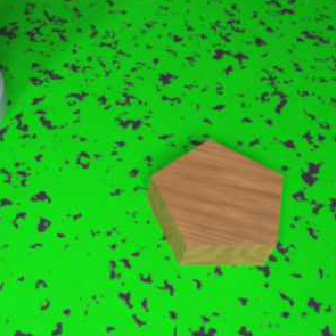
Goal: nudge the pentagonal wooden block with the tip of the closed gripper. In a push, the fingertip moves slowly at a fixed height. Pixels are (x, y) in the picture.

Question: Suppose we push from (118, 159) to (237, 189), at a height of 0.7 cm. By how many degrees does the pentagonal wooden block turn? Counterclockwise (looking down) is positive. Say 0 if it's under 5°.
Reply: -32

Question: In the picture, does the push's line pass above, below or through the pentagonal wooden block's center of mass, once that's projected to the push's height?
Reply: Above it

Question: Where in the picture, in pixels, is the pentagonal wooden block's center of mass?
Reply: (216, 205)
